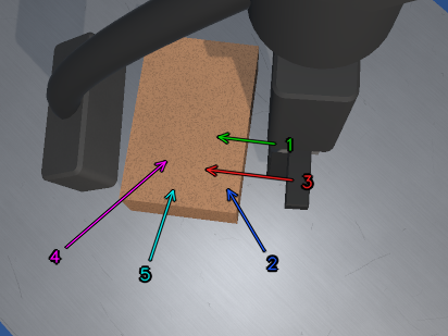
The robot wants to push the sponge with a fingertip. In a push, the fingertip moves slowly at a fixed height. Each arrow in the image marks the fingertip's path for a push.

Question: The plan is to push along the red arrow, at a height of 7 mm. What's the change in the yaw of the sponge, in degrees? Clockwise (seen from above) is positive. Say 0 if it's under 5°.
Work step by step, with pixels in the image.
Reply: The push goes from (292, 180) to (207, 169).
In the image, it goes mostly left.
The center of mass is at (193, 130). Projected to the push's height, it's at (194, 134).
The push's line passes below the center of mass.
Pushing left, below the center of mass, turns it clockwise.
Answer: 20
